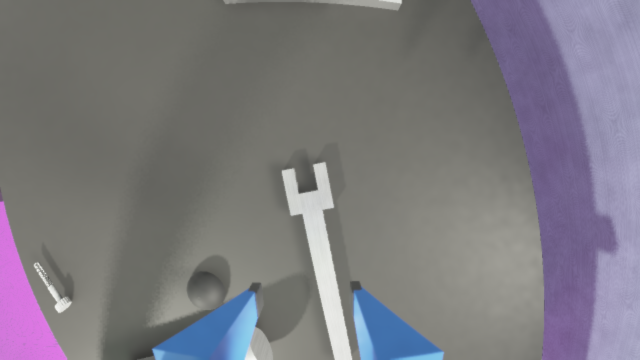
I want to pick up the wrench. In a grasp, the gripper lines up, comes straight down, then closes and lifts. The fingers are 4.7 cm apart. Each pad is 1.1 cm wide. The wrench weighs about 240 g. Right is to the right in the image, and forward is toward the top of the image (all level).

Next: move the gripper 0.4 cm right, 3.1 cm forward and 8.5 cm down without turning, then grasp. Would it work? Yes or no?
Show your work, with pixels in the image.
Open fingertips: (285, 211) and (344, 210)
Their height above the table: 0.5 cm
Way in: clear.
The fingers overlap it by 0.4 cm from their tips.
Width at the pads: 3.4 cm
Once gripped, the pads press on it about 5° from head-on.
Weight: about 240 g
Center of mass: (324, 267), 5.0 cm horizontally from the middle of where it's gripped
The pads can hold that.
Answer: Yes

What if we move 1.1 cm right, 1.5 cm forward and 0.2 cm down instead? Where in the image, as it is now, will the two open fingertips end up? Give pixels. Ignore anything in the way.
(281, 269) and (369, 266)

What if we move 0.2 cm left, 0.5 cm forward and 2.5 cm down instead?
(266, 269) and (342, 268)
